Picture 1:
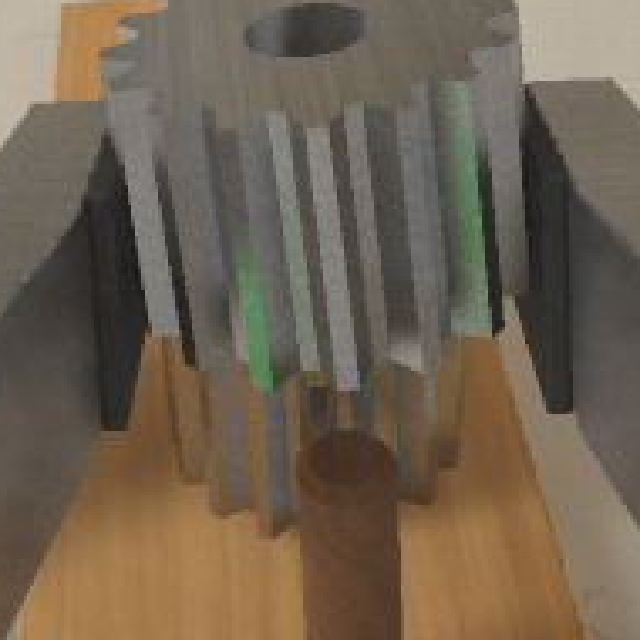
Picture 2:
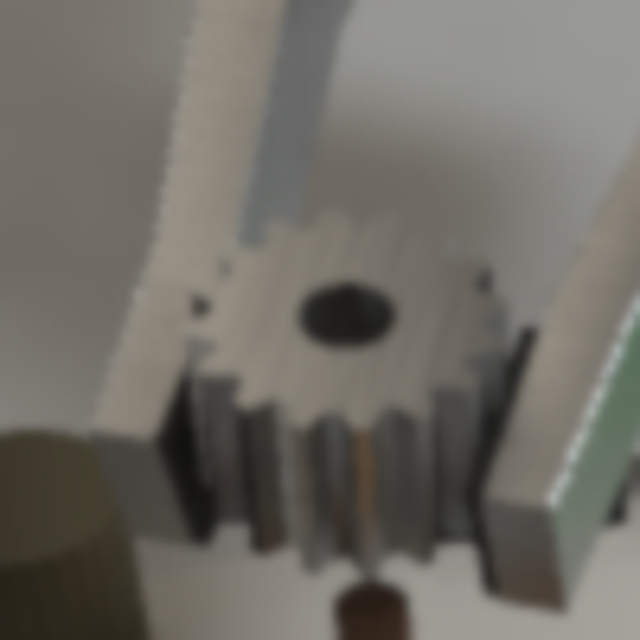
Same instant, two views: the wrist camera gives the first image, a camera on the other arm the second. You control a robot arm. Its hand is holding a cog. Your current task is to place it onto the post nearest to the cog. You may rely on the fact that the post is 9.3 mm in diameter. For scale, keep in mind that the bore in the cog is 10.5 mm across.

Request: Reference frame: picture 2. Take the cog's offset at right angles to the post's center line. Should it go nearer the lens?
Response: No

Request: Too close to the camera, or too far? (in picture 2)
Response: Too close.

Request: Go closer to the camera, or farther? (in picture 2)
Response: Farther.

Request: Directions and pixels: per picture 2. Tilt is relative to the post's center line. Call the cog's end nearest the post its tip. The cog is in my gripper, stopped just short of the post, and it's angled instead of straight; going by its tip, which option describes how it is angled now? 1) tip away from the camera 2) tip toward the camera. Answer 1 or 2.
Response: 1
